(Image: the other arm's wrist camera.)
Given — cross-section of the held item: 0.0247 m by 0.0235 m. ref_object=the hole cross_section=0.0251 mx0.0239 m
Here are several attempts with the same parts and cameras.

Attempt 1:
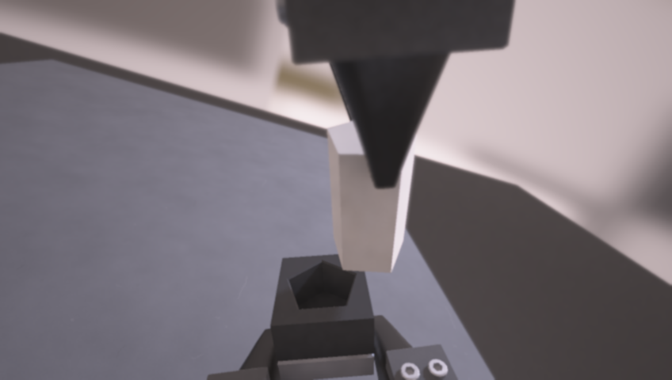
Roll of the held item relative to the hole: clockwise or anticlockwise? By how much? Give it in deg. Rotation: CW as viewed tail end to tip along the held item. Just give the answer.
clockwise, 10°
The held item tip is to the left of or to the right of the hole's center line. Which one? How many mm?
right, 16.8 mm
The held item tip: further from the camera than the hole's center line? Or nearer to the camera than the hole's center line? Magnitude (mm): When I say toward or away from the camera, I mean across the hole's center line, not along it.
further, 1.4 mm
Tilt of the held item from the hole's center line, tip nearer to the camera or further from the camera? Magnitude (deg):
further, 11°

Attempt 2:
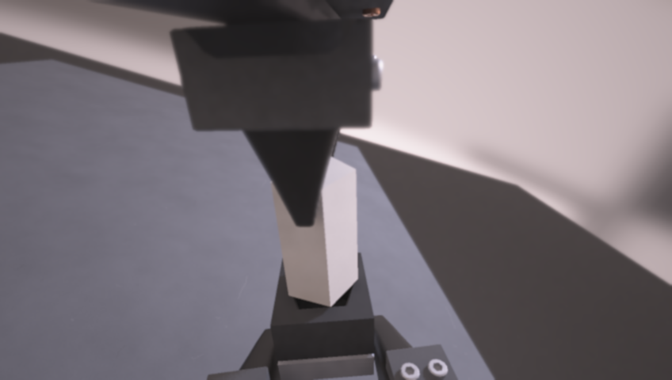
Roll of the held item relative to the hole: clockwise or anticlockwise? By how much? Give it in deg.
clockwise, 23°
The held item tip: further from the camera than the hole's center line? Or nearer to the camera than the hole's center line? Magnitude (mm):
nearer, 0.2 mm
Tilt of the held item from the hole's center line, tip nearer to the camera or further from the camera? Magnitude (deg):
further, 2°

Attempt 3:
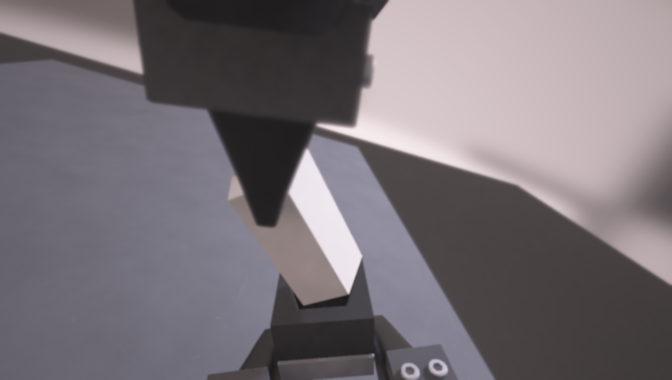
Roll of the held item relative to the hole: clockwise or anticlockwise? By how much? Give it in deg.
clockwise, 7°
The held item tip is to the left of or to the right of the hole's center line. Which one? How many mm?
right, 2.4 mm
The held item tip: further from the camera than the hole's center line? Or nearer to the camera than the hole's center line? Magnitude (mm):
nearer, 4.8 mm
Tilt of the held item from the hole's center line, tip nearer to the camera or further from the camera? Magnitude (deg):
further, 4°

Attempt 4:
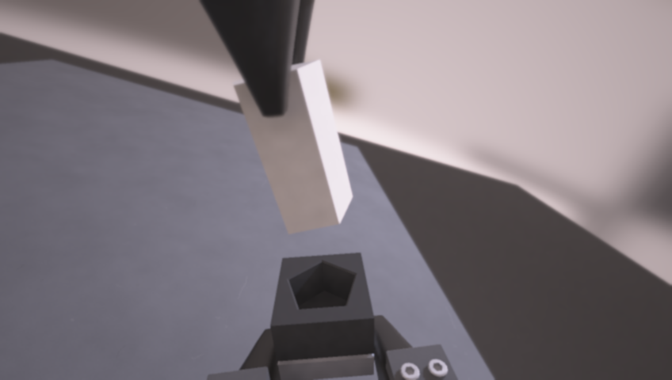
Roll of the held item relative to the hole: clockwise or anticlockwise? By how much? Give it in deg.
clockwise, 2°
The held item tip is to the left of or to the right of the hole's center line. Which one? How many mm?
0.0 mm
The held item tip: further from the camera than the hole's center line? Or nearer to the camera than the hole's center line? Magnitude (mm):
nearer, 0.1 mm
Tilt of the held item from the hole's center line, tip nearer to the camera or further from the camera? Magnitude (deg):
further, 1°

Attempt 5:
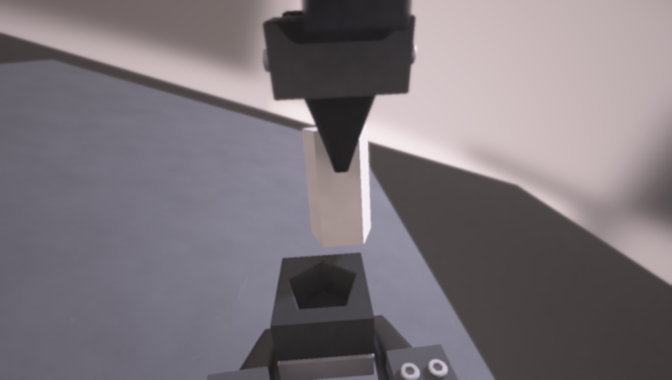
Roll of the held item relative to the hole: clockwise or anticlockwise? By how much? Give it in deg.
0°
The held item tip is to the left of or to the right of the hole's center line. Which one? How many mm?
right, 8.8 mm
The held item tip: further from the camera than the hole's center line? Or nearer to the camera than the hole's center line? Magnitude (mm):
further, 17.9 mm
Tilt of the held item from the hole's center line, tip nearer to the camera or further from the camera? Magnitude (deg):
nearer, 9°

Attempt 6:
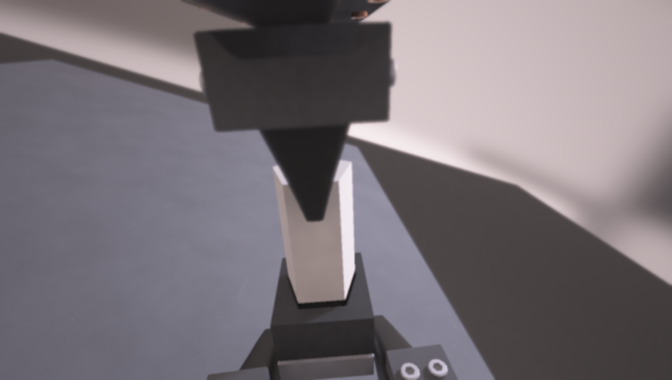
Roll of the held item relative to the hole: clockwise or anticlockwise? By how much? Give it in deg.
0°
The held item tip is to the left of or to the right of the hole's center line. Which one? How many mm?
0.0 mm
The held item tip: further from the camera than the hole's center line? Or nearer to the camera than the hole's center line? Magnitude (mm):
0.0 mm
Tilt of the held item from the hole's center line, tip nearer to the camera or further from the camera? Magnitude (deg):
0°

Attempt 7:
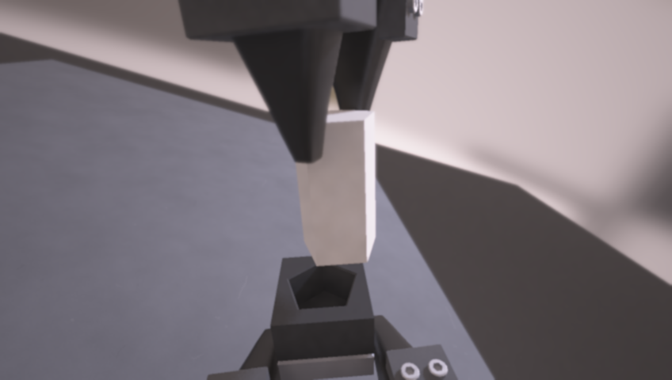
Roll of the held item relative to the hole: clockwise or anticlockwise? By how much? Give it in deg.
clockwise, 1°
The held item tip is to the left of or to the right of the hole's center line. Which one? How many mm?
right, 7.3 mm
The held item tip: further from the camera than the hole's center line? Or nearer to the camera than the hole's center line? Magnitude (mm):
nearer, 1.8 mm
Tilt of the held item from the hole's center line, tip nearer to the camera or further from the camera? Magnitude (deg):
nearer, 3°
